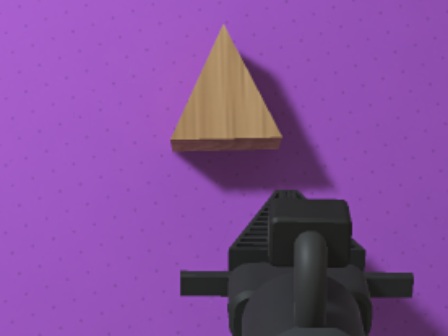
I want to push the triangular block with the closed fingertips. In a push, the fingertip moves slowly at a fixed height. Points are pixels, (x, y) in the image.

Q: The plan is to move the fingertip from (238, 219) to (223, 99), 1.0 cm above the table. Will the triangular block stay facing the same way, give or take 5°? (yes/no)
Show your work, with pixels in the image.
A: In the image, it goes mostly up.
The center of mass is at (224, 107).
The push's line passes through the center of mass.
Pushing up, through the center of mass, slides it with almost no turn.
Answer: yes
